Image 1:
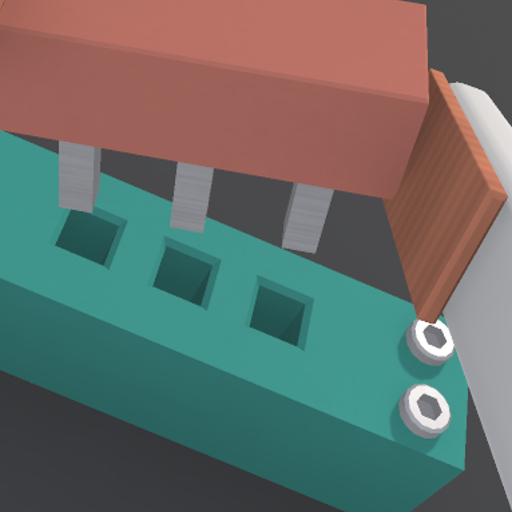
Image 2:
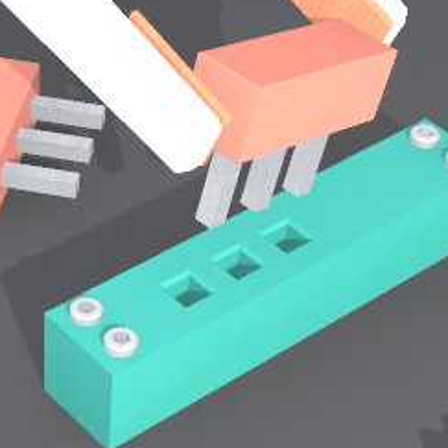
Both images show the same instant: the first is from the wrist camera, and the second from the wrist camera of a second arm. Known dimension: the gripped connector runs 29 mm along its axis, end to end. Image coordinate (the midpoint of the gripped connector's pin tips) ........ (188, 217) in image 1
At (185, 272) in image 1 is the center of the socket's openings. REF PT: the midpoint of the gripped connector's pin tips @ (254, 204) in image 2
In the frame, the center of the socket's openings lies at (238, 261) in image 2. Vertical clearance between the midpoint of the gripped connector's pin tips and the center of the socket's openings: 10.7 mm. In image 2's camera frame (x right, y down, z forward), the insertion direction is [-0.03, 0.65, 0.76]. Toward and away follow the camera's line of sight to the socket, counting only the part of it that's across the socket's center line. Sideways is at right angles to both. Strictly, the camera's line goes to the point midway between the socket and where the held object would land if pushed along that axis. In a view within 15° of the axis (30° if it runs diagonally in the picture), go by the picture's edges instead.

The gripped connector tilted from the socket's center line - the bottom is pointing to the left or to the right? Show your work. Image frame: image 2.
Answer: Bottom at (254, 204)
20 mm back along its center line: (286, 99)
If it were straight, that would be at (267, 107)
The difference has a component of 18.2 px to the right
At about 6.11 px/mm, that's 18.2 / 6.11 = 3.0 mm
Its back end leans asin(3.0 / 20) = 9° that way, so its bottom points to the left
So: left
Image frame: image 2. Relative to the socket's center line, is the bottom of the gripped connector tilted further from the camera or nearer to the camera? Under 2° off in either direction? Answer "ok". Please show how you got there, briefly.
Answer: Bottom at (254, 204)
20 mm back along its center line: (286, 99)
If it were straight, that would be at (267, 107)
The difference has a component of 12.4 px further from the camera
At about 3.52 px/mm, that's 12.4 / 3.52 = 3.5 mm
Its back end leans asin(3.5 / 20) = 10° that way, so its bottom points nearer to the camera
So: nearer
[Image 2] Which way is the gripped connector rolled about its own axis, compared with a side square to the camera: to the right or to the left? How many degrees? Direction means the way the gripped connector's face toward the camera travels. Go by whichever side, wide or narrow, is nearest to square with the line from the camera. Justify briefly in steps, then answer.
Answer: Across its bottom, its midline runs from (246, 200) to (261, 209)
Square to the camera, that would run from (244, 202) to (264, 207)
So it's rolled about 32° to the left
So: left, 32°
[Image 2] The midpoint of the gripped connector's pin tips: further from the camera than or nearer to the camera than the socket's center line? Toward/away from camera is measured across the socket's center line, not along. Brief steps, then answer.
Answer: Image 2: bottom at (254, 204), socket at (238, 261)
Image 1: bottom at (188, 217), socket at (185, 272)
Let g be the gap along the axis, d the offset away from image 2's camera, and s the offset to the right in image 2
s ≈ 1.3 mm
In image 2 it looks 9.9 mm out along the axis: 0.77 g + 0.64 d = 9.9
In image 1 it looks 5.2 mm out along the axis: 0.59 g - 0.65 d + 0.48 s = 5.2
Solving: g = 10.7 mm, d = 2.6 mm
So: further
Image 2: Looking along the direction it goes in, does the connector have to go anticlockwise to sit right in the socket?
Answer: No
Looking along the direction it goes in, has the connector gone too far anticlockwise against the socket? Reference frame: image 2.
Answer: Yes
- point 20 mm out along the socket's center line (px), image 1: (245, 170)
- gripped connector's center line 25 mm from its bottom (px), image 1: (213, 44)
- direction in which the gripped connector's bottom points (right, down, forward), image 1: [-0.09, 0.72, 0.68]
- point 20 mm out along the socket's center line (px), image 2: (251, 169)
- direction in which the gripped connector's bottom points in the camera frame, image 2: [-0.20, 0.75, 0.63]
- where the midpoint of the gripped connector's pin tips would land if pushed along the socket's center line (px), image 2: (247, 252)
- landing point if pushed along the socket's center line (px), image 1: (160, 268)
